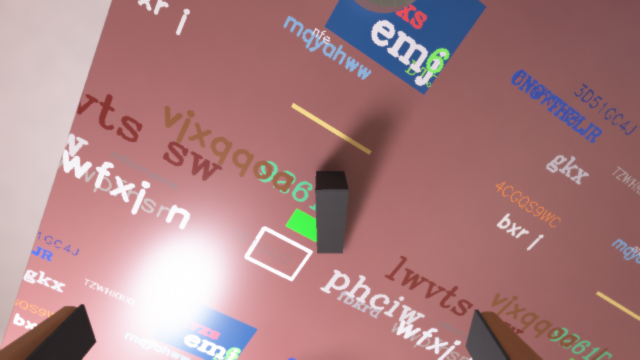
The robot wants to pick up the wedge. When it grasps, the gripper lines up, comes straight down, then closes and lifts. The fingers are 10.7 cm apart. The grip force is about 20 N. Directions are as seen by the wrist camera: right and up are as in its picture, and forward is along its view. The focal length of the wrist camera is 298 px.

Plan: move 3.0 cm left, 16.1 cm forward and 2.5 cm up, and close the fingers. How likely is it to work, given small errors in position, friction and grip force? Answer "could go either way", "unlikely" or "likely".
unlikely

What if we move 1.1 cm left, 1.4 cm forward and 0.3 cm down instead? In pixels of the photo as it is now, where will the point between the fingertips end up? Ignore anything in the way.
(253, 315)

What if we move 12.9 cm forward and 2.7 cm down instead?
(304, 275)

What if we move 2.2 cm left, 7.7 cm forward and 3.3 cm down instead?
(258, 316)

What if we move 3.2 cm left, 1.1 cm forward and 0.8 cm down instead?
(185, 333)

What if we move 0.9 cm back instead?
(276, 342)
